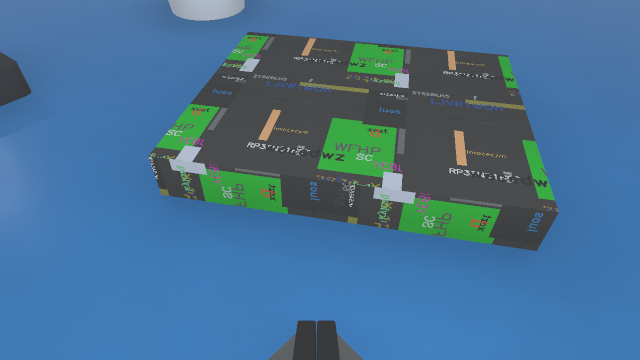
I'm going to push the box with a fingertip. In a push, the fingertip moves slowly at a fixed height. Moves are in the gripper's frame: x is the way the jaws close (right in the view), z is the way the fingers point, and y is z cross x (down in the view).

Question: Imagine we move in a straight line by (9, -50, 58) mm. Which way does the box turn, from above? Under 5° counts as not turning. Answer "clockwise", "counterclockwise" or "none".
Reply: none

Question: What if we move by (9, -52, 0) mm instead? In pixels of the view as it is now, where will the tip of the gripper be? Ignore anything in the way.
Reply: (345, 169)
